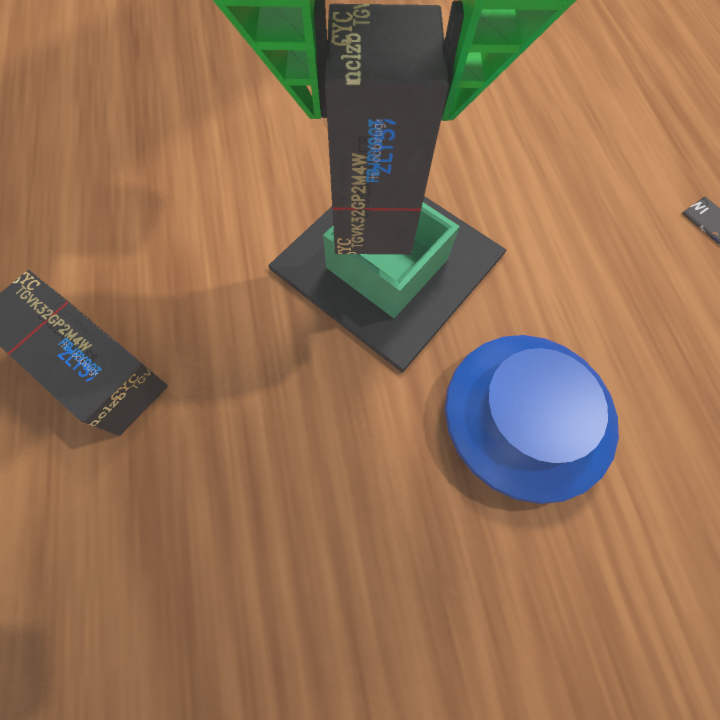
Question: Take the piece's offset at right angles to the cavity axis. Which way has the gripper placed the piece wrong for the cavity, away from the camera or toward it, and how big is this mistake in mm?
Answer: Toward the camera, 9.4 mm.
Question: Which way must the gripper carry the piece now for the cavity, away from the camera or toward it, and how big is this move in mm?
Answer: Away from the camera, 9.4 mm.
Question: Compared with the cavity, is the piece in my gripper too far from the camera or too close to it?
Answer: It's too close to the camera.
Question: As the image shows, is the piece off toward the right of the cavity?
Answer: No
